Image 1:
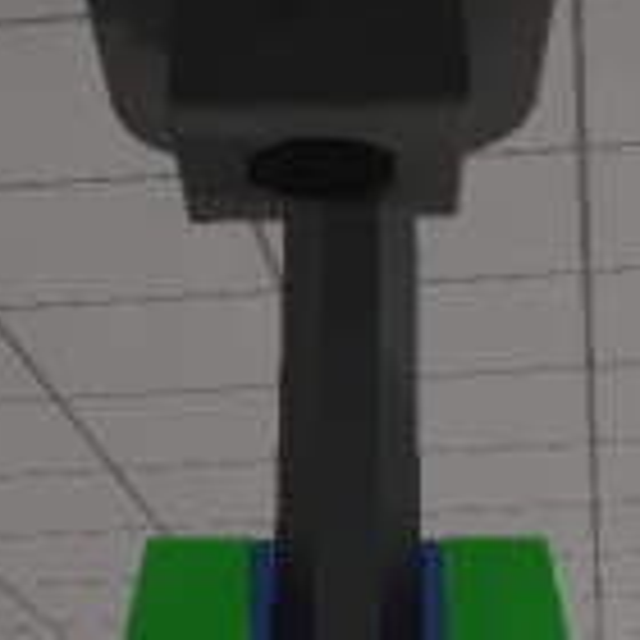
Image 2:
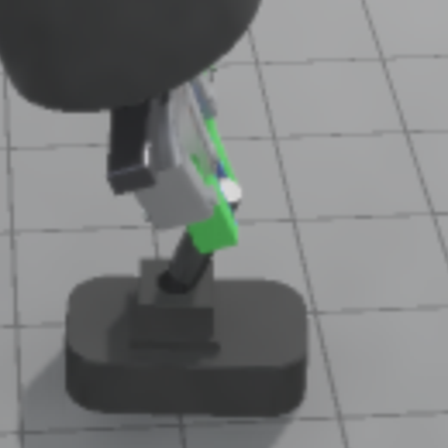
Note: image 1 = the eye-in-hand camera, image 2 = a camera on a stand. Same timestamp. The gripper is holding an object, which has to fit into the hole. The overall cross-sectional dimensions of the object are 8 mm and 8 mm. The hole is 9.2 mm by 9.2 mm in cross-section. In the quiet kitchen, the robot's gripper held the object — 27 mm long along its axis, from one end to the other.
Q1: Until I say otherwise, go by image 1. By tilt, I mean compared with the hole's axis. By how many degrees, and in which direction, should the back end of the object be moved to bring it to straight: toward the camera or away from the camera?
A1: 19°, toward the camera

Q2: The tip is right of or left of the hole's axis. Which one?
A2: right

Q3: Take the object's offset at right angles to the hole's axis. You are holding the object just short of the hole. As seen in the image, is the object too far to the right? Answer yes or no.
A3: Yes

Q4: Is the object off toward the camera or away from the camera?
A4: away from the camera

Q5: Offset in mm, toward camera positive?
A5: -2 mm

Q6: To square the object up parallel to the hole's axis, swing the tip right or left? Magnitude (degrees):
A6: left, 1°

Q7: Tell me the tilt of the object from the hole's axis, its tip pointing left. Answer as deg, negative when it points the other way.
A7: -1
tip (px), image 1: (350,206)
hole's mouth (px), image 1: (321,168)
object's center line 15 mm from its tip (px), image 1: (347,517)
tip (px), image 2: (184,272)
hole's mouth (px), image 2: (176,281)
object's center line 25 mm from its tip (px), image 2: (221,196)
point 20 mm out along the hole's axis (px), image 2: (177,215)
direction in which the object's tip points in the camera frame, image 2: [-0.31, 0.78, 0.54]
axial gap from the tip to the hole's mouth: 2 mm
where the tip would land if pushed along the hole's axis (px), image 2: (184,277)
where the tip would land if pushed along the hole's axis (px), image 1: (350,179)
